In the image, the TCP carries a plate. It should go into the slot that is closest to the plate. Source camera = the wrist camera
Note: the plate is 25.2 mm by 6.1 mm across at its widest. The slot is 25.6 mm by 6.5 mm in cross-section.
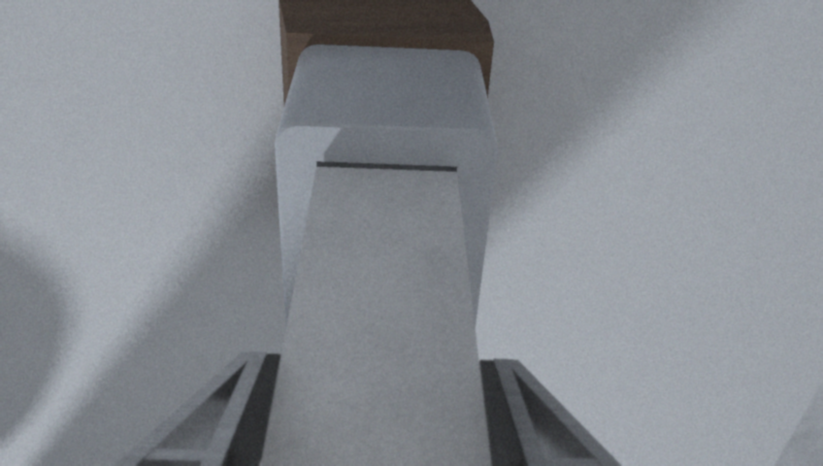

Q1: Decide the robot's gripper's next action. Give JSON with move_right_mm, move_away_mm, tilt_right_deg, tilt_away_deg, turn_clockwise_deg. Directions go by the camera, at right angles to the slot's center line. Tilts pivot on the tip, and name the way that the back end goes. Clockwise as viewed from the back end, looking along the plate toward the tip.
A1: {"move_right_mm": 0.0, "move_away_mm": 0.0, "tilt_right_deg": 0, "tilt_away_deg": 0, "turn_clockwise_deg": 0}
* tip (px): (386, 183)
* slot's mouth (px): (386, 179)
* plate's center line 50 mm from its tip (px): (379, 385)
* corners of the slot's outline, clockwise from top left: (316, 161), (457, 166), (454, 196), (316, 192)
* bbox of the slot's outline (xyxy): [316, 161, 457, 196]
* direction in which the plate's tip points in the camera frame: [-0.01, -0.57, 0.82]
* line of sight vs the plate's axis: 31°
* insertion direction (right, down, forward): [-0.01, -0.57, 0.82]
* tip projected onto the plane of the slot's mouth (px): (386, 179)
